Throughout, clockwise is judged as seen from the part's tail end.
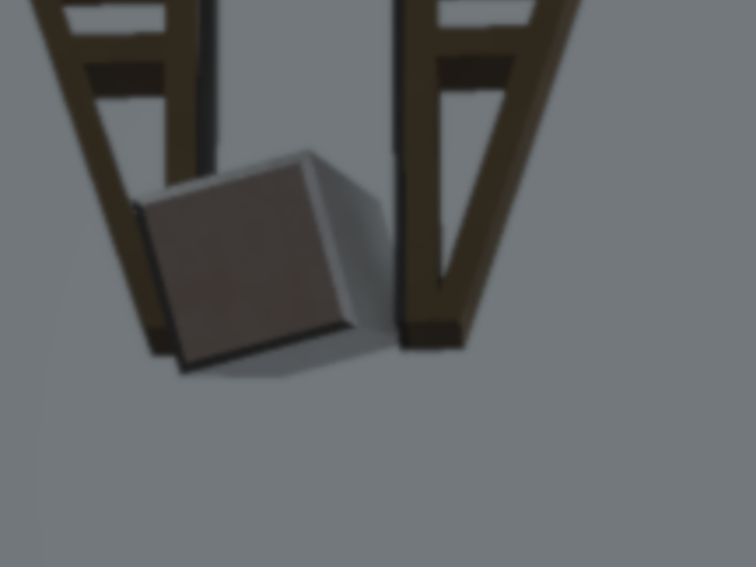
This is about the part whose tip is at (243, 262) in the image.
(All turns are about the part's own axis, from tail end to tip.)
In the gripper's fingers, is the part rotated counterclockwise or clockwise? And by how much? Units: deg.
clockwise, 14°
